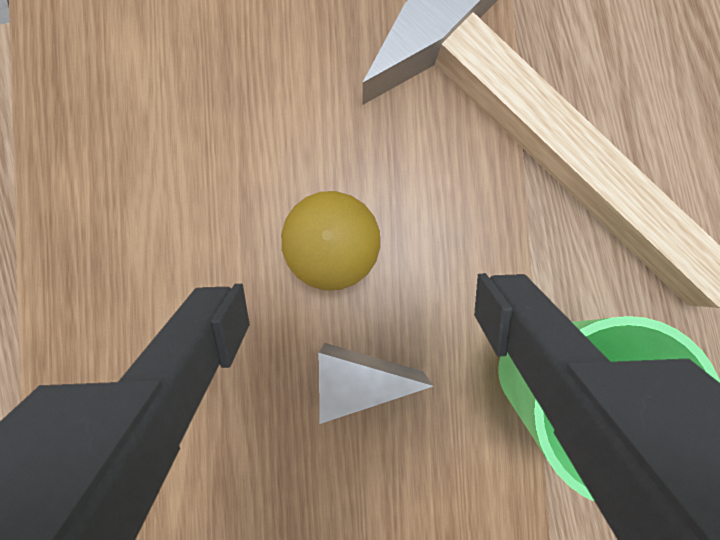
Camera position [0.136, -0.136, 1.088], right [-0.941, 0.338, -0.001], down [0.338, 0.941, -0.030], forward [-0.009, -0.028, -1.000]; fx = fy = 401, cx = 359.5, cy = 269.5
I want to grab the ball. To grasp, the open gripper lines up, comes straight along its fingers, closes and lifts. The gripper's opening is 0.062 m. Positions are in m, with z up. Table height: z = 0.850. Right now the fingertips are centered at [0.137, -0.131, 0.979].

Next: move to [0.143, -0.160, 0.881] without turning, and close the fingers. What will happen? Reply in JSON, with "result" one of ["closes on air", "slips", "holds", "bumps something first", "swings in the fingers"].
{"result": "holds"}

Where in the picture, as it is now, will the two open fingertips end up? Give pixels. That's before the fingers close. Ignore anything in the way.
[271, 245] and [391, 240]

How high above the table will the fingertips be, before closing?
0.031 m
